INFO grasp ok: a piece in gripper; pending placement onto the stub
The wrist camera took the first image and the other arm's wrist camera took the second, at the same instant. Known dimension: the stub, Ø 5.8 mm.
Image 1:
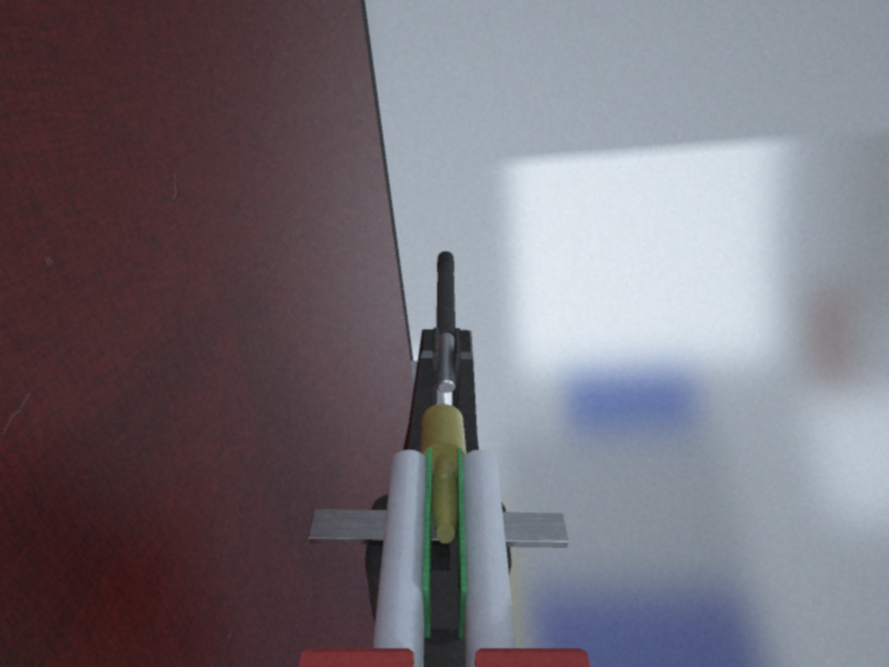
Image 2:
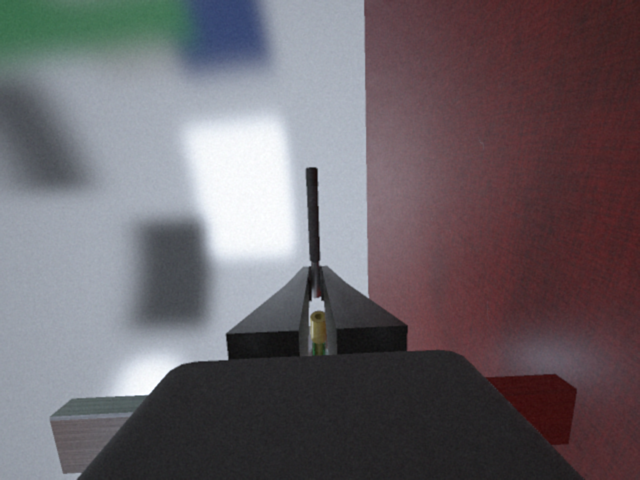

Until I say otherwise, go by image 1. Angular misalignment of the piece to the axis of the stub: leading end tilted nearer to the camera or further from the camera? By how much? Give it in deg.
further, 15°
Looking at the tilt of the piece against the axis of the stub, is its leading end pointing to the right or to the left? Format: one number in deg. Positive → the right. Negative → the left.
-1
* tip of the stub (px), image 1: (446, 387)
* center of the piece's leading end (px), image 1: (442, 421)
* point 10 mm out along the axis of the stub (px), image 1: (446, 410)
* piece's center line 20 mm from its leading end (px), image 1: (443, 462)
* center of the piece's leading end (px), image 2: (318, 316)
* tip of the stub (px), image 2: (316, 297)
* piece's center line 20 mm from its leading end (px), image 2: (319, 336)
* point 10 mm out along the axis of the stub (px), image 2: (316, 310)
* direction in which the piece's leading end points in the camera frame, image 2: [-0.01, -0.90, -0.44]
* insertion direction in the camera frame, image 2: [-0.03, -0.98, -0.19]
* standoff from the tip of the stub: 1.5 cm
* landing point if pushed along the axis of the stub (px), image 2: (318, 297)
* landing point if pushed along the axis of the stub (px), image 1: (442, 387)
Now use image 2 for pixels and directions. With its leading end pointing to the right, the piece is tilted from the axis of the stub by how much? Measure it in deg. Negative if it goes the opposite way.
+1
